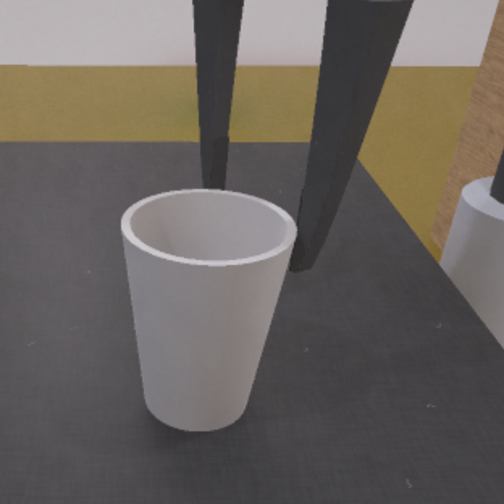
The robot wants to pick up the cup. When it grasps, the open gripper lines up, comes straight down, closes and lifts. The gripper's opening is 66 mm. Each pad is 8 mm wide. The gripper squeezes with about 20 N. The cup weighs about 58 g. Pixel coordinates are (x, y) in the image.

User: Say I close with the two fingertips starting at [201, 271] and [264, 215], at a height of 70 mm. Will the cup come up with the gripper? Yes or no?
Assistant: Yes
